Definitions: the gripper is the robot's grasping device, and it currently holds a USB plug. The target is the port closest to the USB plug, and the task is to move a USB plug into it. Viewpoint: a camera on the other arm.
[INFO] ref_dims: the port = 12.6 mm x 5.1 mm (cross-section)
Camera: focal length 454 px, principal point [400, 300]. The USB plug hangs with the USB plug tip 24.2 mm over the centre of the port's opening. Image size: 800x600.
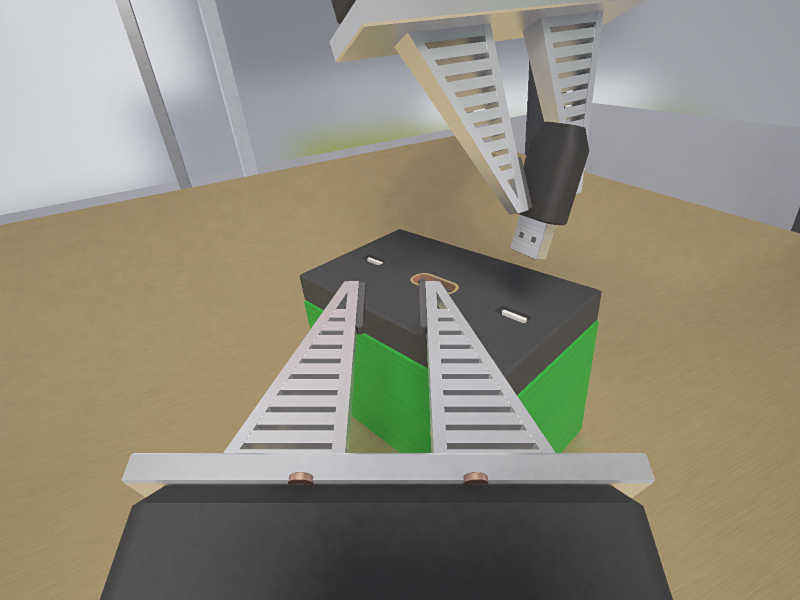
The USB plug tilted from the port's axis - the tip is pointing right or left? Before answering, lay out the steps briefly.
Tip at [527, 254]
30 mm back along its center line: [554, 159]
If it were straight, that would be at [532, 161]
The difference has a component of 22.7 px right
At about 3.53 px/mm, that's 22.7 / 3.53 = 6.4 mm
Its rear end leans asin(6.4 / 30) = 12° that way, so its tip points left
=> left
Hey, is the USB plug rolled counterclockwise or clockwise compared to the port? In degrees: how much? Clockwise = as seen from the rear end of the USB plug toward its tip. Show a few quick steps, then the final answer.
Across its tip, its midline runs from [514, 248] to [541, 260]
Matched to the port, that would run from [511, 248] to [543, 260]
So it's rolled about 14° clockwise
=> clockwise, 14°
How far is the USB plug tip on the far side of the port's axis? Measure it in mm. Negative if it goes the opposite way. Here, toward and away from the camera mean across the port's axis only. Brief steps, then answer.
Tip at [527, 254], port at [512, 314]
Gap along the axis ≈ 24.2 mm
Pushed straight in, it lands at [523, 316]
Its miss has a component of 1.7 px to the near side
Scale that way ≈ 1.54 px/mm
Offset = 1.7 / 1.54 = 1.1 mm
=> -1.1
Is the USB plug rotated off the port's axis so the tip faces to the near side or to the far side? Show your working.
If it were straight, the USB plug would be seen about 64° from end-on
It's seen about 79° from end-on
Its rear end leans 79 - 64 = 15° to the far side, so its tip points to the near side
=> near side
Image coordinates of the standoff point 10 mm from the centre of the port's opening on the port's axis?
[513, 289]
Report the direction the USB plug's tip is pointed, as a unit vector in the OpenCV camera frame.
[-0.18, 0.92, 0.35]
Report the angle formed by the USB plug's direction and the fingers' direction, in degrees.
28°
